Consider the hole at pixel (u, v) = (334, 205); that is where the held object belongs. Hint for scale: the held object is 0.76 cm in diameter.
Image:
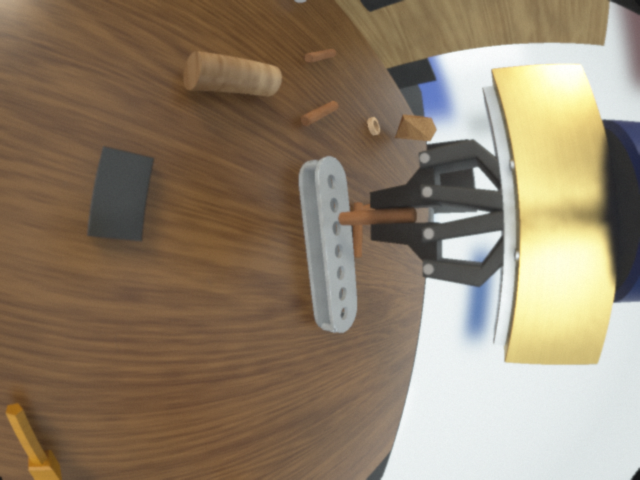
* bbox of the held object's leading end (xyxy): [338, 213, 343, 224]
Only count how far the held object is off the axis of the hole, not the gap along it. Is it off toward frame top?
No
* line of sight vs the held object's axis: 56.3°
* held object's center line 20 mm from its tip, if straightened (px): (373, 217)
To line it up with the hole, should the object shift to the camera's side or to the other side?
the other side
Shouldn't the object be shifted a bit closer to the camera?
No
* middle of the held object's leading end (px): (341, 218)
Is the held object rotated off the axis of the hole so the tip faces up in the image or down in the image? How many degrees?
0.1° down
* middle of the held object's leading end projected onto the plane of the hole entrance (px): (330, 219)
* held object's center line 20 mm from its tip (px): (373, 217)
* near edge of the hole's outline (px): (330, 205)
